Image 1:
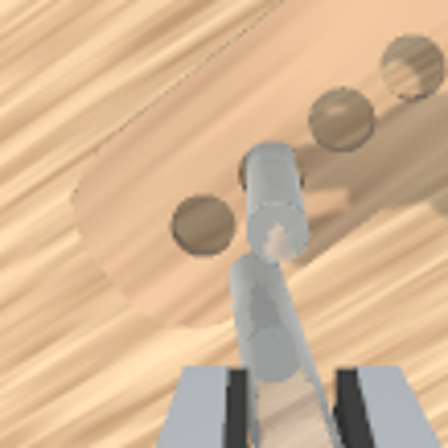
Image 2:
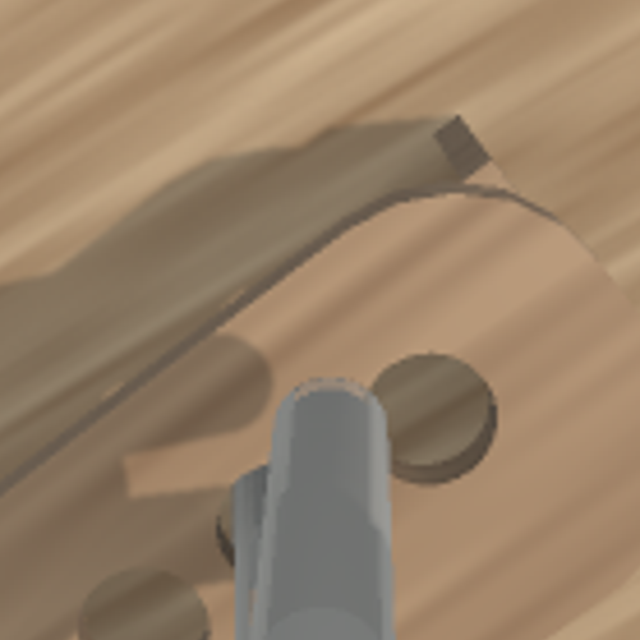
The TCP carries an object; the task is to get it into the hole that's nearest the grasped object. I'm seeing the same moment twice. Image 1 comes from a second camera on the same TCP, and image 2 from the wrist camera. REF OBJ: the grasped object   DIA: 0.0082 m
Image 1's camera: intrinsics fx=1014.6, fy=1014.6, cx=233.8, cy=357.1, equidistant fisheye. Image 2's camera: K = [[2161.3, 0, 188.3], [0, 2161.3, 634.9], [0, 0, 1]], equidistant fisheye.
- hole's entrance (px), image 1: [203, 226]
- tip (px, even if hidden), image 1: [255, 276]
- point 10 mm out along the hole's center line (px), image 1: [200, 242]
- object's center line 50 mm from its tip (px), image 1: [282, 387]
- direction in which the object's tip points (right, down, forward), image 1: [-0.04, -0.32, 0.95]
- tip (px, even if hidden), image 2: [330, 426]
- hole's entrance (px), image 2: [429, 419]
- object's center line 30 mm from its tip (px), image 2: [324, 598]
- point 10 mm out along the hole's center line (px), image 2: [440, 456]
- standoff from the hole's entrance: 15.5 mm
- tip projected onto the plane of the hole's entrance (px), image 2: [321, 371]
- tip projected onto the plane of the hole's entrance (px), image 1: [255, 248]

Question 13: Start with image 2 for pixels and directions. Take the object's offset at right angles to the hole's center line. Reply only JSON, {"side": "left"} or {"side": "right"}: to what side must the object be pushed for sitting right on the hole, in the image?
{"side": "right"}

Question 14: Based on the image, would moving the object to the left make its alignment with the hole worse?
Yes

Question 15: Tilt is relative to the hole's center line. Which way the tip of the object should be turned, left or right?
It should be turned to the left.

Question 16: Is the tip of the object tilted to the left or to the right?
The tip is tilted to the right.

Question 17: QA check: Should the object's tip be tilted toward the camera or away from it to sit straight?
The tip should be tilted 3° away from the camera.

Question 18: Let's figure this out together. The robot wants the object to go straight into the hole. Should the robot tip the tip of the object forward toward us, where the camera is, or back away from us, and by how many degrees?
Back away from us, 3 degrees.

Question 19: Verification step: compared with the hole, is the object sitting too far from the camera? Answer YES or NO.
NO

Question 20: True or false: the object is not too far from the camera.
True
